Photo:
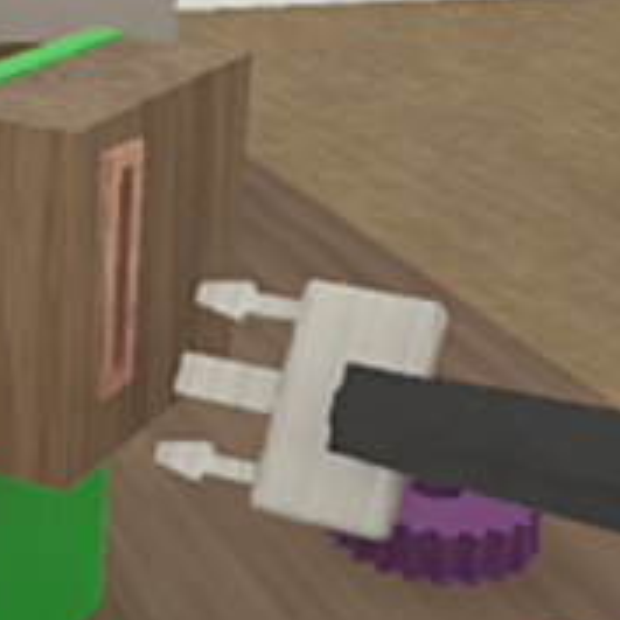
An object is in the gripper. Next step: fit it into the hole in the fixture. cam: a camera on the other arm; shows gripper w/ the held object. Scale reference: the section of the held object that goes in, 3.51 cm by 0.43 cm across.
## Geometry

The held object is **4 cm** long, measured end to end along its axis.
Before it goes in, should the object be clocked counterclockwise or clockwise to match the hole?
counterclockwise
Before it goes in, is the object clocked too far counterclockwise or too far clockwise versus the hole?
clockwise
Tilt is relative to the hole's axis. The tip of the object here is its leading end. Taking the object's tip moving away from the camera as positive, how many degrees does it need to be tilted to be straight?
2.5°
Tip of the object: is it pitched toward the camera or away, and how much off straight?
Toward, 2.5°
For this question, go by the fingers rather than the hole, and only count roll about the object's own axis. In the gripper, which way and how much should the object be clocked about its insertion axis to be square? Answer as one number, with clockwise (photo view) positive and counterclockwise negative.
-9.4°
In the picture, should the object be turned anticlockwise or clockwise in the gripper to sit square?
anticlockwise
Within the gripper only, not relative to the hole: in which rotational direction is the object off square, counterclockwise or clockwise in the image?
Clockwise
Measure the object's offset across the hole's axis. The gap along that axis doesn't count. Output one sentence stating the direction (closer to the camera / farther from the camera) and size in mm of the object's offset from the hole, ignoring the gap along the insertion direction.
The object is 16.1 mm farther from the camera.
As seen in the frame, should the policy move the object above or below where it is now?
Above
